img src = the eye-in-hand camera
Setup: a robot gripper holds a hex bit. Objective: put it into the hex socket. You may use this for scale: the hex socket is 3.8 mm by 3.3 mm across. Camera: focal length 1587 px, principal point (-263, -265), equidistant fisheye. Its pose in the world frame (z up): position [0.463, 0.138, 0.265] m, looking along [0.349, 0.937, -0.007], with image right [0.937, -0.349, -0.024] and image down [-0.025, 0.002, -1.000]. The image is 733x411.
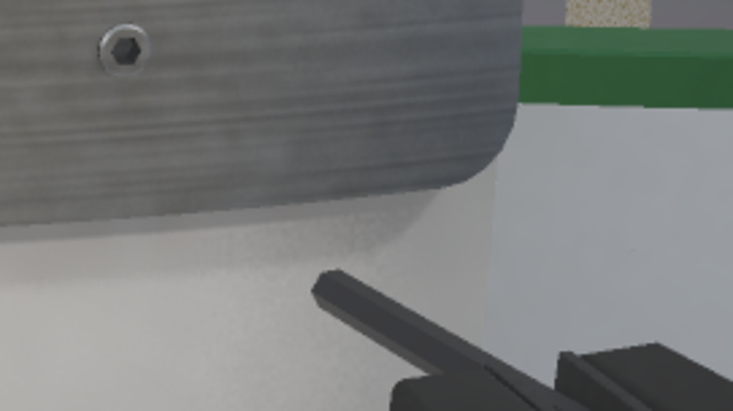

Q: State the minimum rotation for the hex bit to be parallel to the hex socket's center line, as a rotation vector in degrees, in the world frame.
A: [-1, 0, -12]
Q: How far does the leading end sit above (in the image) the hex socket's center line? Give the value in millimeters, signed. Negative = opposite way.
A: -5.7
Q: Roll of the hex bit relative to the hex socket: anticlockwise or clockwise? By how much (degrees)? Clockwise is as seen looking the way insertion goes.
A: Clockwise, 1°
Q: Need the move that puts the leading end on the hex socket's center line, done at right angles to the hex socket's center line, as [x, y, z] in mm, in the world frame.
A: [-0.4, 0.1, 5.7]
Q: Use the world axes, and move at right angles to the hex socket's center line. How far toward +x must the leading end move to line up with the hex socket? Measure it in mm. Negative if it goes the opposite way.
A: -0.4
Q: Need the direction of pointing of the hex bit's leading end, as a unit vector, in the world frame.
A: [0.15, 0.99, 0.01]
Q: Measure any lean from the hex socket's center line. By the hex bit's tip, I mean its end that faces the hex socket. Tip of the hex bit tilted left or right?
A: Left
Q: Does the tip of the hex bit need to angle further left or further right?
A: Further right
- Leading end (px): (327, 287)
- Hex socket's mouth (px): (126, 51)
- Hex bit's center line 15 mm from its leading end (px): (434, 350)
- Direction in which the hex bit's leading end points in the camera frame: [-0.20, -0.01, 0.98]
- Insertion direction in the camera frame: [0.00, -0.01, 1.00]
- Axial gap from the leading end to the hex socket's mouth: 67.6 mm
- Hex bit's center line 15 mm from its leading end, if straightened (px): (398, 355)
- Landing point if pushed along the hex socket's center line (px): (128, 97)
